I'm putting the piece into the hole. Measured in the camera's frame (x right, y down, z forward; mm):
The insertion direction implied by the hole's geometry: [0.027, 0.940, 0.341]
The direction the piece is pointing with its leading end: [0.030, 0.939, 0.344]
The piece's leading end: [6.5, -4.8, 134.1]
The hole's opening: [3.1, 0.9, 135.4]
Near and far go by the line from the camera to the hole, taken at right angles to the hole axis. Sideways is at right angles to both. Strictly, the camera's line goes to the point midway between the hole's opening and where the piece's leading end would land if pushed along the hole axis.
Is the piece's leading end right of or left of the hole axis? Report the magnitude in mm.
Right, 4 mm
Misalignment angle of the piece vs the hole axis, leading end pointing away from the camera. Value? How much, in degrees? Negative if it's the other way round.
0
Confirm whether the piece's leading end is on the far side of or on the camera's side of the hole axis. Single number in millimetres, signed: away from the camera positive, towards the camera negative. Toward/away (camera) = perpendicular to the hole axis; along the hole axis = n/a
1
